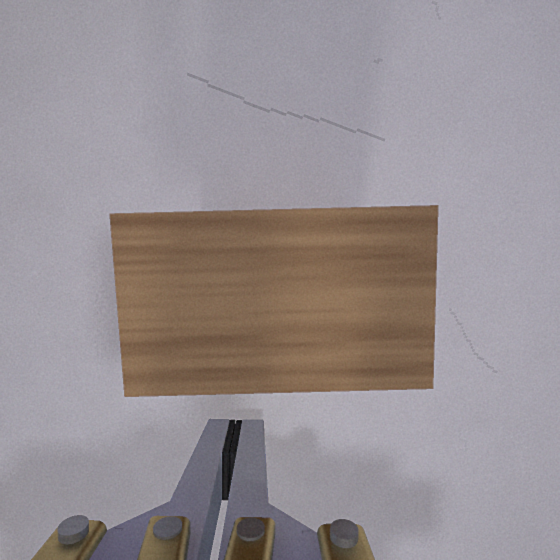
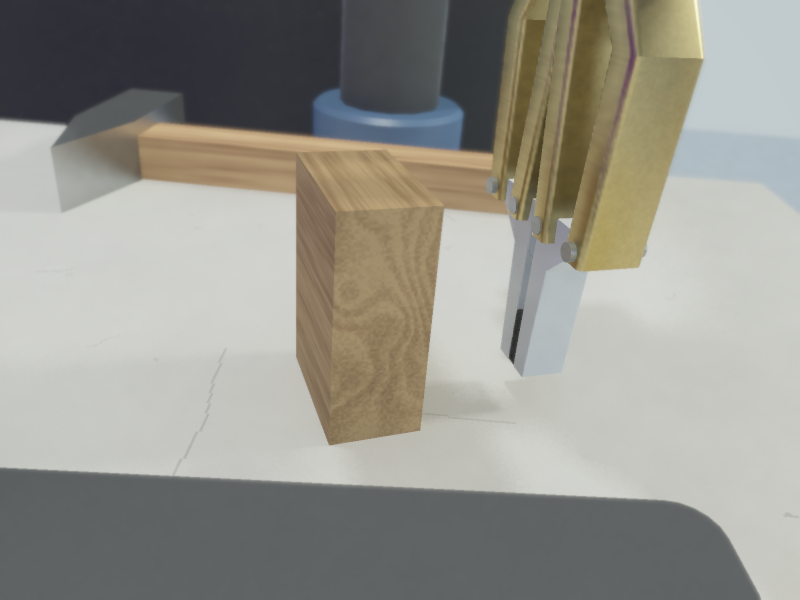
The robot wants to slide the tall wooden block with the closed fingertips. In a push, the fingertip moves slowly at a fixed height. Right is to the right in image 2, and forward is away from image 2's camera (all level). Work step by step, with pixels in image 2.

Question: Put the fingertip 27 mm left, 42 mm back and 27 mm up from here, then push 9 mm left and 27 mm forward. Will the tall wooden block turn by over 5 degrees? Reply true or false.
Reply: Center of mass: (358, 292)
Path: (454, 357) to (407, 292)
Looking along the push, its line passes 8 mm right of the center of mass.
Pushing on the right turns it counterclockwise.
Answer: true
